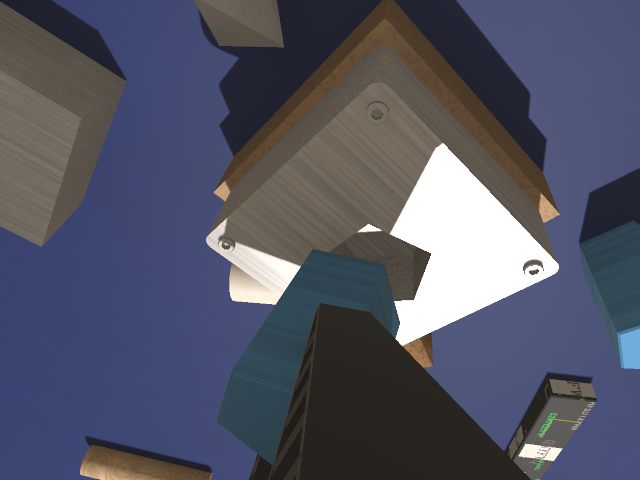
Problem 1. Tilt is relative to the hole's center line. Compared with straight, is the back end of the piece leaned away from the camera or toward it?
Toward the camera
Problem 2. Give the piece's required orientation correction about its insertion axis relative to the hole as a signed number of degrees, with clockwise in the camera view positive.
26°
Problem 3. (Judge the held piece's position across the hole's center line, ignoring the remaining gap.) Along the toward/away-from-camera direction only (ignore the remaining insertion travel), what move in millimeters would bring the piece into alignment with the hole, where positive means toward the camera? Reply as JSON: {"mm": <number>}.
{"mm": -0.6}
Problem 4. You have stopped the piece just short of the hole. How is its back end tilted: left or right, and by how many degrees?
Left, 12°
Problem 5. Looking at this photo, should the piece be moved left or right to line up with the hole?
It should be moved right.
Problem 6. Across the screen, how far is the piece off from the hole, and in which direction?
7.3 mm to the left
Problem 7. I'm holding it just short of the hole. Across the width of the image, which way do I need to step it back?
To the right.
